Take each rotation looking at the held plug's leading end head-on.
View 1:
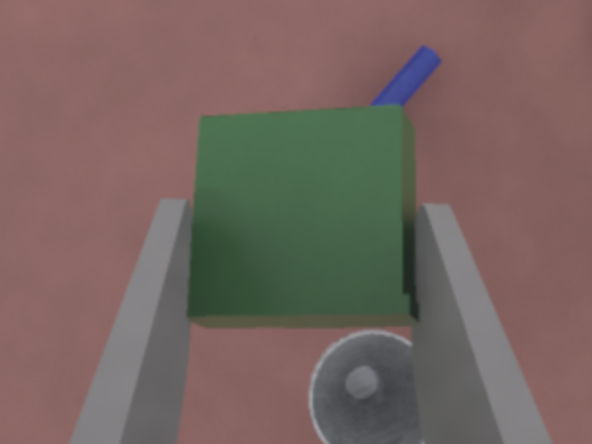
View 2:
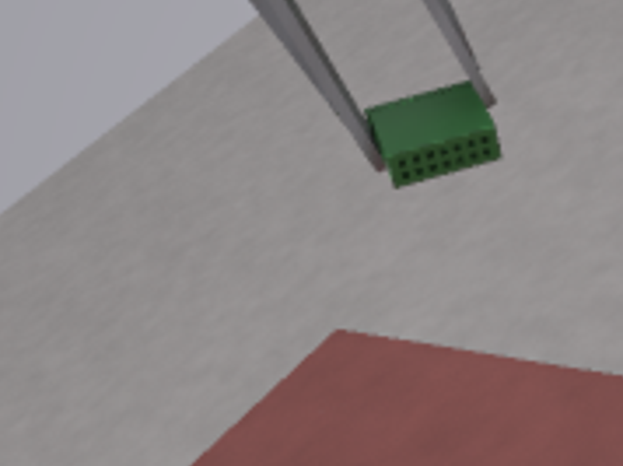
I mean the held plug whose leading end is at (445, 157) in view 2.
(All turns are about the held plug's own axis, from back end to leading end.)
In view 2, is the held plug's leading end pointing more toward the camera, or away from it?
Toward
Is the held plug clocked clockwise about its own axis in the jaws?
Yes
